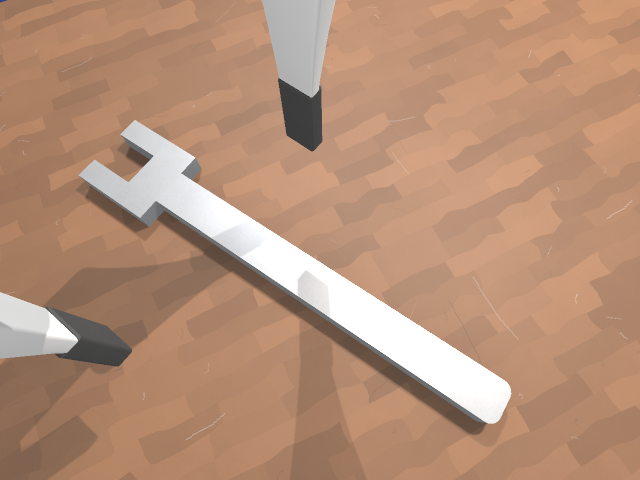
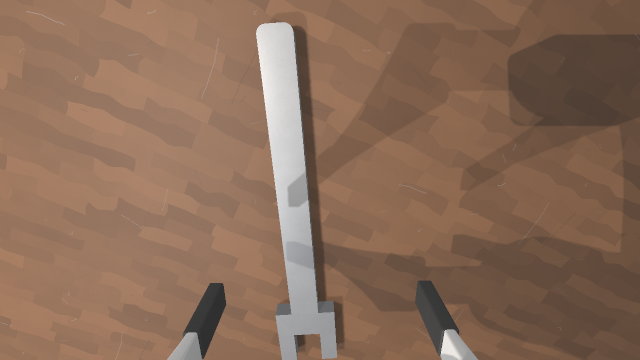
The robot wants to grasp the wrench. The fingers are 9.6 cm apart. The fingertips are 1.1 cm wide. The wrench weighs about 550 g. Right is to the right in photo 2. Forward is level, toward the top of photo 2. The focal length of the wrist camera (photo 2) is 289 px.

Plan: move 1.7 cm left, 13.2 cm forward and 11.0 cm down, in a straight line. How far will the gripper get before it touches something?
About 11.0 cm

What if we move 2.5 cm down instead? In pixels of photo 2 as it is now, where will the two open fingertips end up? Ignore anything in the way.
(238, 264) and (402, 262)

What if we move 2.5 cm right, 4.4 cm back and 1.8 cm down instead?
(281, 333) and (438, 331)
